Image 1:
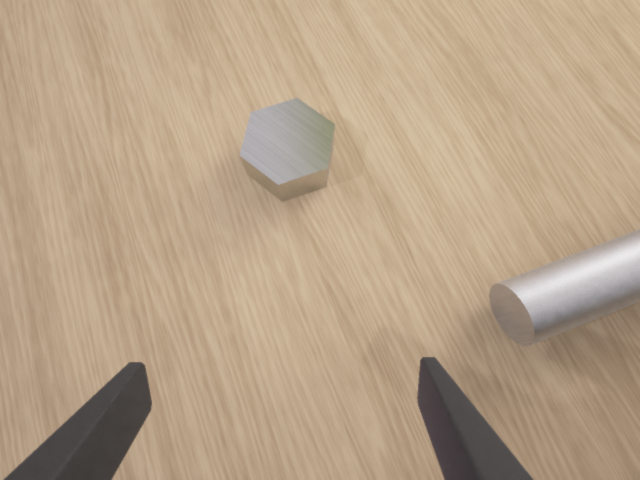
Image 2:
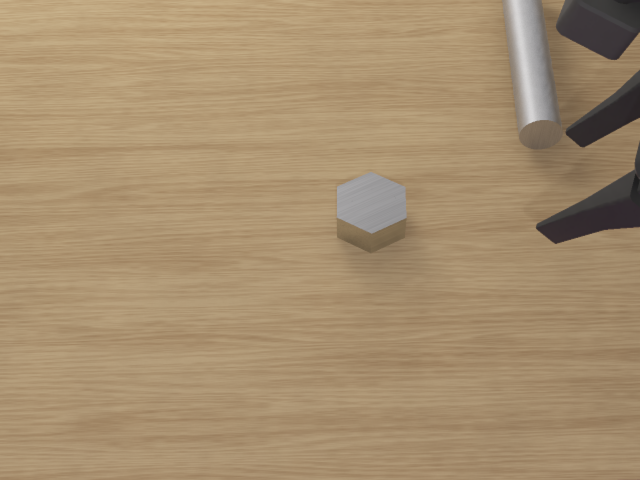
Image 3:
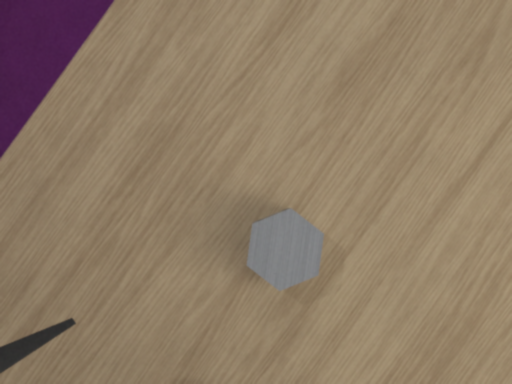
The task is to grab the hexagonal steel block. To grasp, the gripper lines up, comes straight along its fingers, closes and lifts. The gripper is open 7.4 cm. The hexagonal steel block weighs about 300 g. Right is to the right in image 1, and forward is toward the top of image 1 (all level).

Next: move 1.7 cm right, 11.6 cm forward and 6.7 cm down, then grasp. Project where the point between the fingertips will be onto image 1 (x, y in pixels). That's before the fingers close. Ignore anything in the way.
(333, 145)

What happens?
A finger hits the hexagonal steel block on the way in.
